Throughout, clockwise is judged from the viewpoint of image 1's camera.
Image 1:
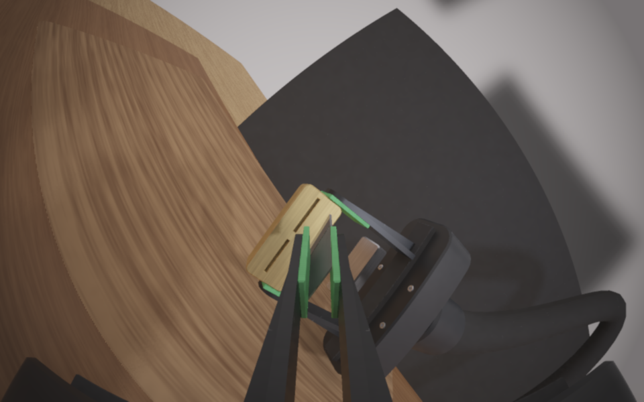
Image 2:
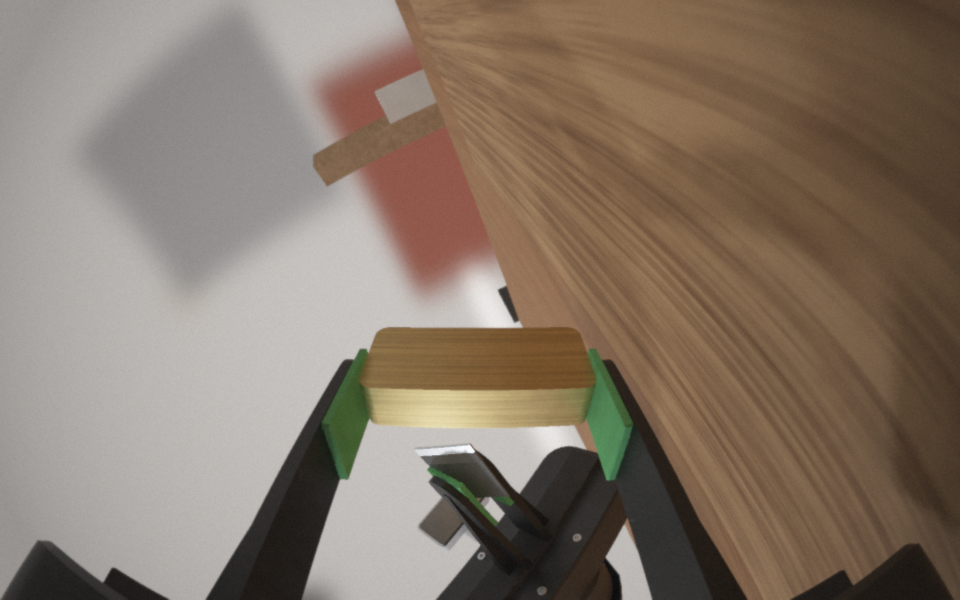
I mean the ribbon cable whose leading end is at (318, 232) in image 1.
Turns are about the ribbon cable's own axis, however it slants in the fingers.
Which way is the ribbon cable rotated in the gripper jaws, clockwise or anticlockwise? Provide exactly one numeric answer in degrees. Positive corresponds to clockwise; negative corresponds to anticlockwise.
27.8
